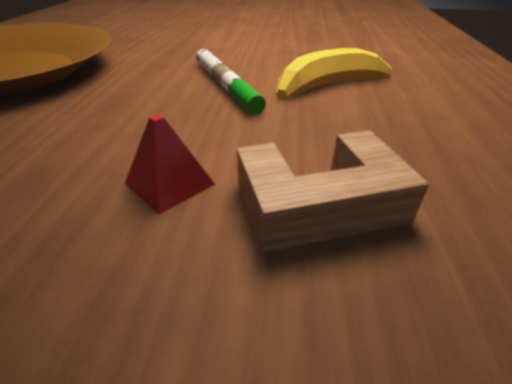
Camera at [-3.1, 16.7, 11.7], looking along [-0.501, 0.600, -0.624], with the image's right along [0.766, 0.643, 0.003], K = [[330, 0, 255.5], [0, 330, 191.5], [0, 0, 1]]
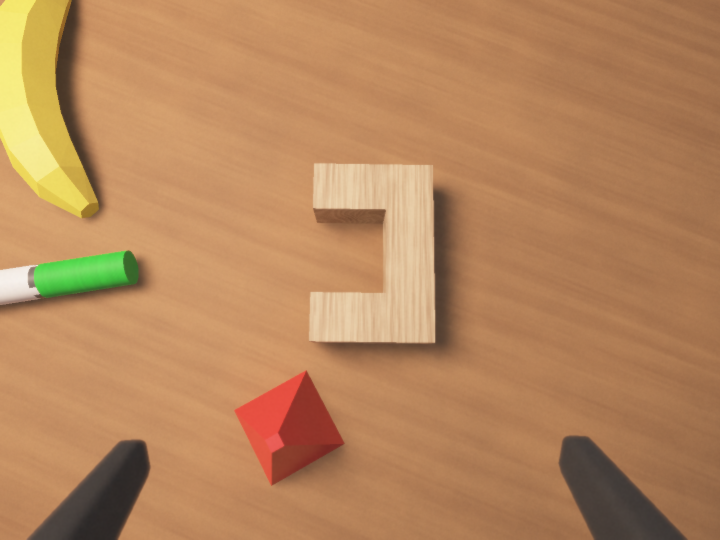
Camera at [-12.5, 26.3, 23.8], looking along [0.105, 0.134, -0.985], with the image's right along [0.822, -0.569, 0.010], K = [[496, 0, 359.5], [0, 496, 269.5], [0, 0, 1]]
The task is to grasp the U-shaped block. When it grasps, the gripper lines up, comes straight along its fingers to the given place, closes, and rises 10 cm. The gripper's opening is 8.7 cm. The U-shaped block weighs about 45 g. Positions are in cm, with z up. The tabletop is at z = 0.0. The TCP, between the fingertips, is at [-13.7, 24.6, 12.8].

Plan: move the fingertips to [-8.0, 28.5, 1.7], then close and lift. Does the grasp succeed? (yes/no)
yes

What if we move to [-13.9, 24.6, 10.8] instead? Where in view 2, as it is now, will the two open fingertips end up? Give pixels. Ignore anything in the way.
[173, 444] and [520, 441]

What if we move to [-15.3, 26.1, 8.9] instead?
[126, 417] and [427, 414]

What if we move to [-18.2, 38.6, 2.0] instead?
[0, 201] and [193, 200]
